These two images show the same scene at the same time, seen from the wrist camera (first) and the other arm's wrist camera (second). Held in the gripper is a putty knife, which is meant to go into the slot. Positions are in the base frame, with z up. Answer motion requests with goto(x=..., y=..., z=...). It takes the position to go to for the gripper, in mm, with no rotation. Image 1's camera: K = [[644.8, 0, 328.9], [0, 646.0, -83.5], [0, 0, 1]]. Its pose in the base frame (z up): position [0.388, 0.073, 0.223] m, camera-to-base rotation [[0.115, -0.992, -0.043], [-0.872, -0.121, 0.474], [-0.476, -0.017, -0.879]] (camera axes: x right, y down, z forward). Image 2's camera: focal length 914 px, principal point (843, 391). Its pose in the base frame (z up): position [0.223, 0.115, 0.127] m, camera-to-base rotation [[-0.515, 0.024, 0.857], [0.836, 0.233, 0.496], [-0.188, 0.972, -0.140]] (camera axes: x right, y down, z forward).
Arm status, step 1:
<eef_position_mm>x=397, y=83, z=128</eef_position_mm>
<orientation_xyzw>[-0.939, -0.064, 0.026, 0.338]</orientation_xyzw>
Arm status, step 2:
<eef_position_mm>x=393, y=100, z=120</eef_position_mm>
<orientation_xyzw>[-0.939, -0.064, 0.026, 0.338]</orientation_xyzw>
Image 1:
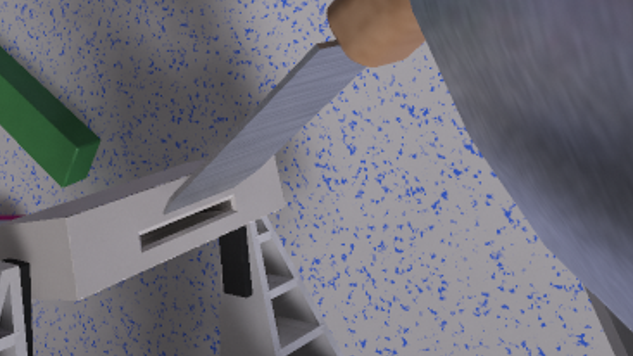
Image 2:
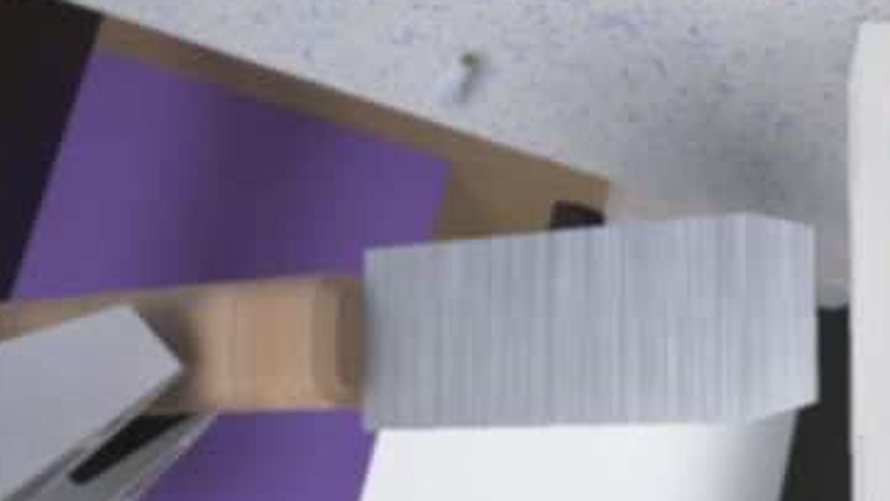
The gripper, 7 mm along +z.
goto(x=393, y=100, z=127)
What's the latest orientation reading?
[-0.939, -0.064, 0.026, 0.338]
